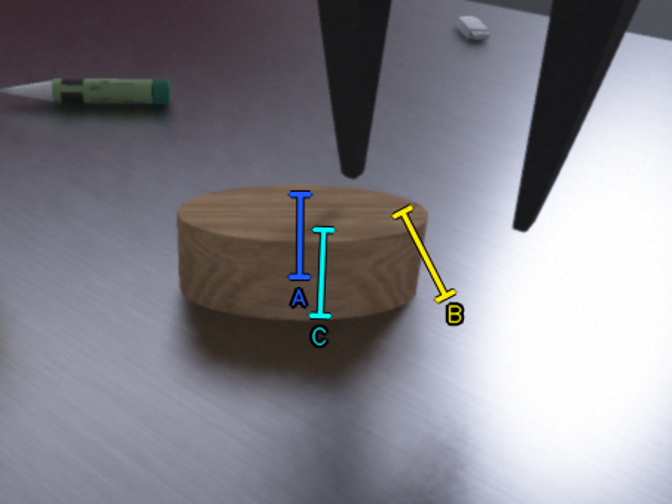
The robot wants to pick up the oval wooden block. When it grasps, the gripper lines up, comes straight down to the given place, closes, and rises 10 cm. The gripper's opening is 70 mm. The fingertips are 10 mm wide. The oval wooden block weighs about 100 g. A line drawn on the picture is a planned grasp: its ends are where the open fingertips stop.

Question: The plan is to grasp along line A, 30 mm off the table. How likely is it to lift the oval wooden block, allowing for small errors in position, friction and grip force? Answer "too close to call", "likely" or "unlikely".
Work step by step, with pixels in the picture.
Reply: Open fingertips: (299, 276) and (300, 194)
Way in: clear.
The fingers overlap it by 10 mm from their tips.
Width at the pads: 49 mm
Once gripped, the pads press on it head-on.
Weight: about 100 g
Center of mass: (300, 250), 1 mm horizontally from the middle of where it's gripped
The pads can hold that.
Answer: likely
